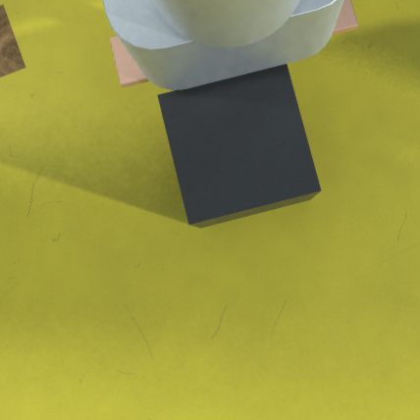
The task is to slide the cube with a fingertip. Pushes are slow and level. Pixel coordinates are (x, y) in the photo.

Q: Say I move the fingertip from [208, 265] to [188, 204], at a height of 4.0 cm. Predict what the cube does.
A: It slides, and turns clockwise by about 10° (seen from above).
